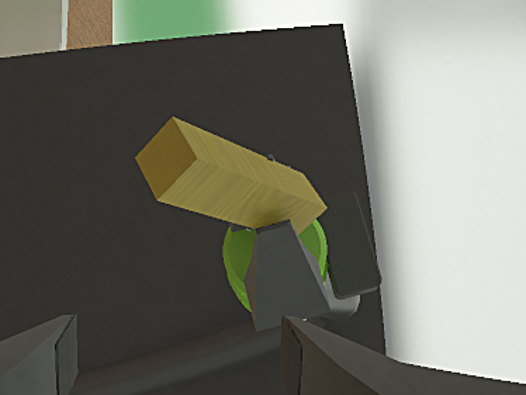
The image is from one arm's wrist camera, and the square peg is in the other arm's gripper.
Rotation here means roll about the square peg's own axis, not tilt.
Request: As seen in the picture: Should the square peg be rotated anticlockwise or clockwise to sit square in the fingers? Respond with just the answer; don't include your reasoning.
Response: Clockwise
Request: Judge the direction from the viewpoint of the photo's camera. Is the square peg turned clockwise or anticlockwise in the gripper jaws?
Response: Anticlockwise
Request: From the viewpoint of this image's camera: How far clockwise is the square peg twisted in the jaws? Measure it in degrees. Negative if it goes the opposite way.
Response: -20
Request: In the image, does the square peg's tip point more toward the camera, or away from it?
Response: Toward
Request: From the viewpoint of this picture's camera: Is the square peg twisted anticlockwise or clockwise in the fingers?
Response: Anticlockwise
